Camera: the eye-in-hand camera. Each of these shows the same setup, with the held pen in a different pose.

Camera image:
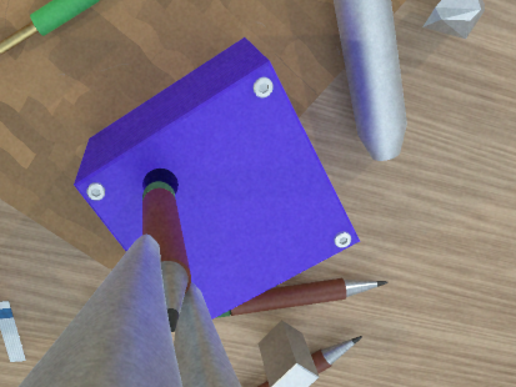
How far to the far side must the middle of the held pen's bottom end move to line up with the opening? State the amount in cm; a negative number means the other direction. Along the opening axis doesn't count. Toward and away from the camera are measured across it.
-0.20
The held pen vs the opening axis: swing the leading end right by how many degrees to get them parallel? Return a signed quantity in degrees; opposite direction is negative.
1
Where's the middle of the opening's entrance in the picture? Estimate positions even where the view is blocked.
(160, 185)
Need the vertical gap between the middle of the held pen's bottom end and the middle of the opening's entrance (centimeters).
0.51

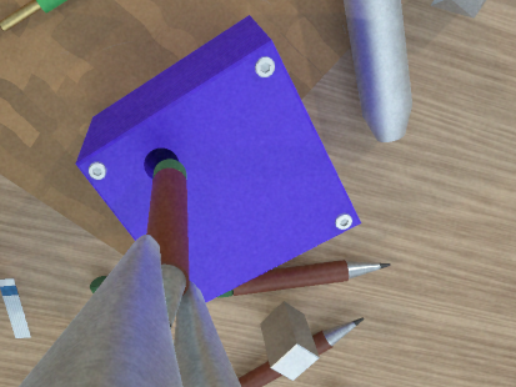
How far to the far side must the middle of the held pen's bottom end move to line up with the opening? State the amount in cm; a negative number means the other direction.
0.04
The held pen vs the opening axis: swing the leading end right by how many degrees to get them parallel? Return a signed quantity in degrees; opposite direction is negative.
-1
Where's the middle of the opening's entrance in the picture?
(161, 165)
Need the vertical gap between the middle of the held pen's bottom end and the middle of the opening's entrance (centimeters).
0.87
